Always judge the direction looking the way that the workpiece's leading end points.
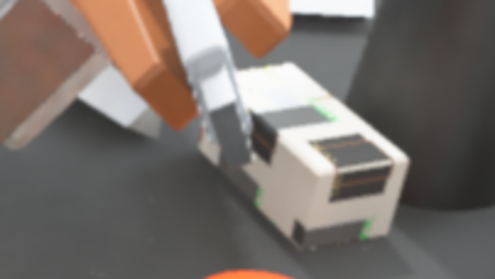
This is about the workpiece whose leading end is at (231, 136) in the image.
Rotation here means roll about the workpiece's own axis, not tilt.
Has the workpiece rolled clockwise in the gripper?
No
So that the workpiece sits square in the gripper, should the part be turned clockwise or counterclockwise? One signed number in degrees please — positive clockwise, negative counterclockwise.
23
